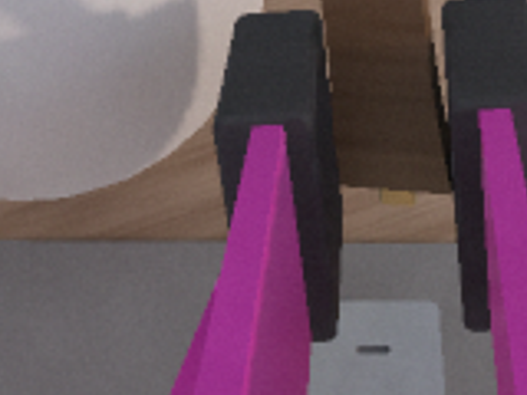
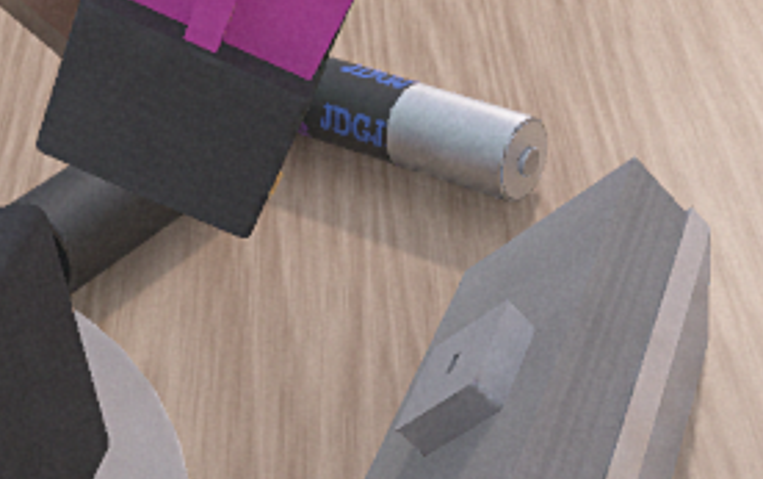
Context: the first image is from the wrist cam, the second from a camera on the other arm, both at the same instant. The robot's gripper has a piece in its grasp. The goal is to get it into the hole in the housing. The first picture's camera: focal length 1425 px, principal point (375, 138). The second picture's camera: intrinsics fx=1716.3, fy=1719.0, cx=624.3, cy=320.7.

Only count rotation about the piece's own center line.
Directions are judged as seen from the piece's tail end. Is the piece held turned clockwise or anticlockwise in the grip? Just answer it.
clockwise
